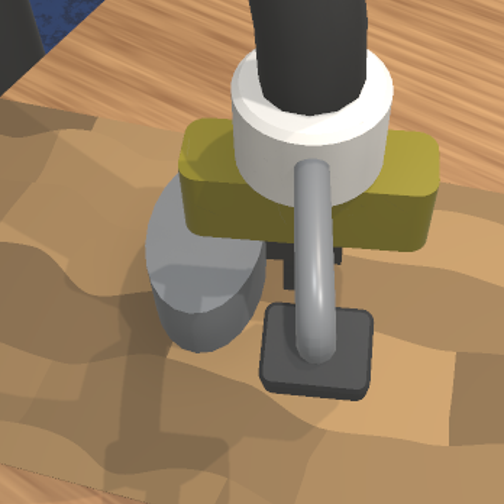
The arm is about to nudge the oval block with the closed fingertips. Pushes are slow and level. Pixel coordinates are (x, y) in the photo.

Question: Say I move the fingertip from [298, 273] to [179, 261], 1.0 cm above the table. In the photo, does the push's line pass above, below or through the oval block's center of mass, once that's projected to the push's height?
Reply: Through it

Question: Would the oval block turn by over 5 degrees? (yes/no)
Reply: no
